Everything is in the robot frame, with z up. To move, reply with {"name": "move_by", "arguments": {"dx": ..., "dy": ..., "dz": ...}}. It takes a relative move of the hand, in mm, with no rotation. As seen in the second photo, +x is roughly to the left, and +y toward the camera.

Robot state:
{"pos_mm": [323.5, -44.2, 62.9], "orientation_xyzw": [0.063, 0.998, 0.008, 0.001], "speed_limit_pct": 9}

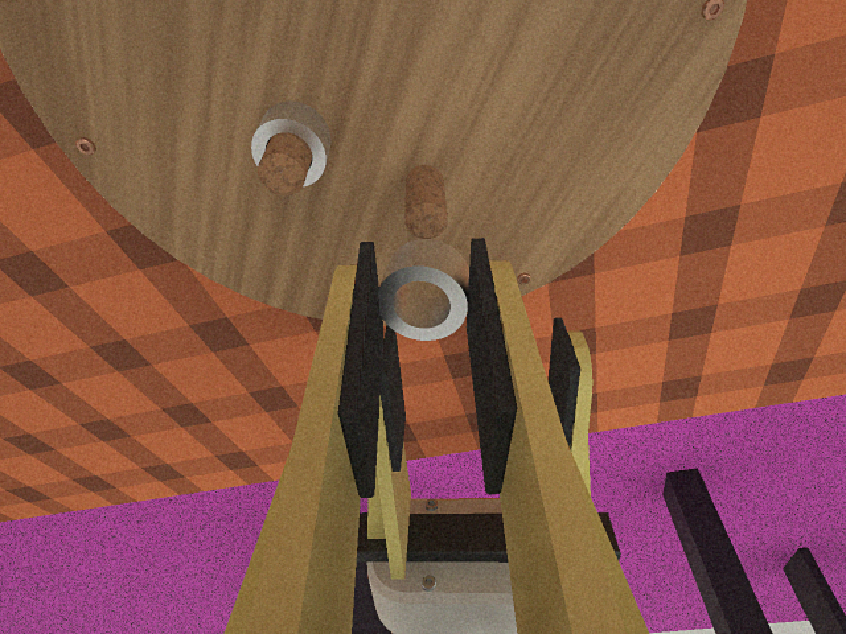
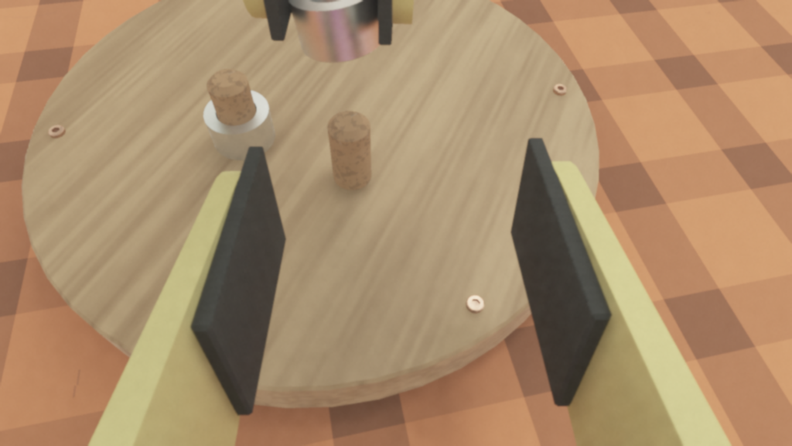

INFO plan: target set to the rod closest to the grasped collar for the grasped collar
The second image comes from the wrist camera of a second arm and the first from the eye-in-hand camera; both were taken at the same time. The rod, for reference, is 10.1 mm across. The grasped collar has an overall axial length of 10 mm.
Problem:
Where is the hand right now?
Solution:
[323.5, -44.2, 62.9]
